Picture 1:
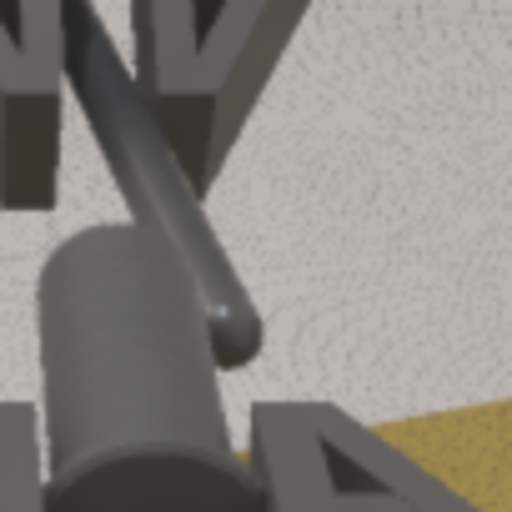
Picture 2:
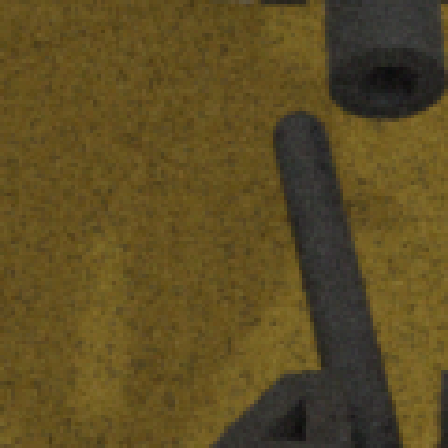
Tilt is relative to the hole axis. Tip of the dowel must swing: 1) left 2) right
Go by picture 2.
2

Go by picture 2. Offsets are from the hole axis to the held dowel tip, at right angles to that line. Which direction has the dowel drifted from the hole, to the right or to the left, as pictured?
It has drifted to the left.

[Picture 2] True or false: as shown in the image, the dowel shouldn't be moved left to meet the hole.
True

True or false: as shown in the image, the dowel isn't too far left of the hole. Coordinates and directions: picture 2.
False

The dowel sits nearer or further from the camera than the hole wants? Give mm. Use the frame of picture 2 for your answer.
Further, 3.9 mm.
